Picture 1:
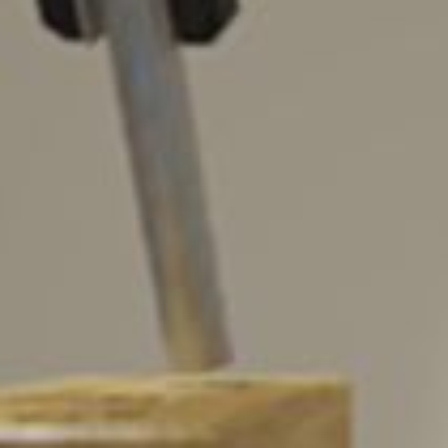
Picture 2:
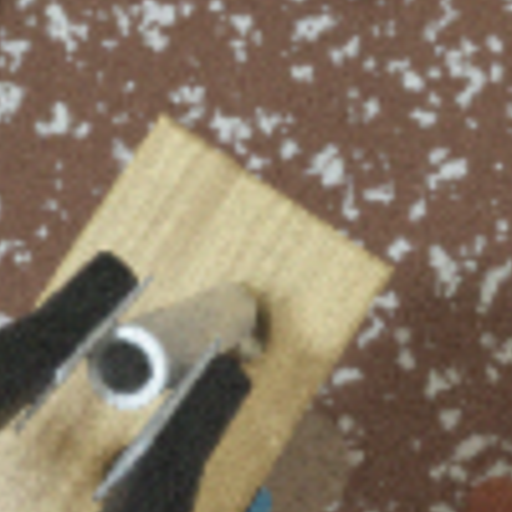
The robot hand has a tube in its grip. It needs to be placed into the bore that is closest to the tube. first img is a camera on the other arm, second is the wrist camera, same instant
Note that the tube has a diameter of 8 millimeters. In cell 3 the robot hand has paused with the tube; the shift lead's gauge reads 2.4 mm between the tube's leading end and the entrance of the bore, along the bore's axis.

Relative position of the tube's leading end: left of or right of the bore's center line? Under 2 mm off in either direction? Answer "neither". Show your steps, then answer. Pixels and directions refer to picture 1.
Tip at (202, 363), bore at (215, 383)
Gap along the axis ≈ 2.4 mm
Pushed straight in, it lands at (202, 383)
Its miss has a component of 12.6 px left
Scale that way ≈ 8.54 px/mm
Offset = 12.6 / 8.54 = 1.5 mm
=> neither
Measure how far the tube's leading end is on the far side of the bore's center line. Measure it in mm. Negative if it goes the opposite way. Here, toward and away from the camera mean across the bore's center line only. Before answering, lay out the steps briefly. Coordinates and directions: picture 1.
Tip at (202, 363), bore at (215, 383)
Gap along the axis ≈ 2.4 mm
Pushed straight in, it lands at (202, 383)
Its miss has a component of 0.5 px away from the camera
Scale that way ≈ 0.45 px/mm
Offset = 0.5 / 0.45 = 1.1 mm
=> 1.1
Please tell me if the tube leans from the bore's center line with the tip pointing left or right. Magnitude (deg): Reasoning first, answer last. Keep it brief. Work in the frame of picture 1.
Tip at (202, 363)
30 mm back along its center line: (157, 112)
If it were straight, that would be at (196, 112)
The difference has a component of 38.5 px left
At about 8.94 px/mm, that's 38.5 / 8.94 = 4.3 mm
Its back end leans asin(4.3 / 30) = 8° that way, so its tip points right
=> 8 deg right
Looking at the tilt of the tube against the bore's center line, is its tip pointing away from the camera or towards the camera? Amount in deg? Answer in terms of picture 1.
13 deg away
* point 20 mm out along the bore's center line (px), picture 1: (211, 217)
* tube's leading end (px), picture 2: (226, 313)
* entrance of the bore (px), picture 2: (234, 326)
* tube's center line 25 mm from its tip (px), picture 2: (184, 335)
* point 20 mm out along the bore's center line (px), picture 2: (238, 317)
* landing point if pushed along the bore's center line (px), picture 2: (226, 314)
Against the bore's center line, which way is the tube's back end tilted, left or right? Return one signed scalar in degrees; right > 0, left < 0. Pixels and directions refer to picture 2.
-12
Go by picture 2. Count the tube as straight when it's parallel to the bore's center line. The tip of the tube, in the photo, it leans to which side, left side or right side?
right
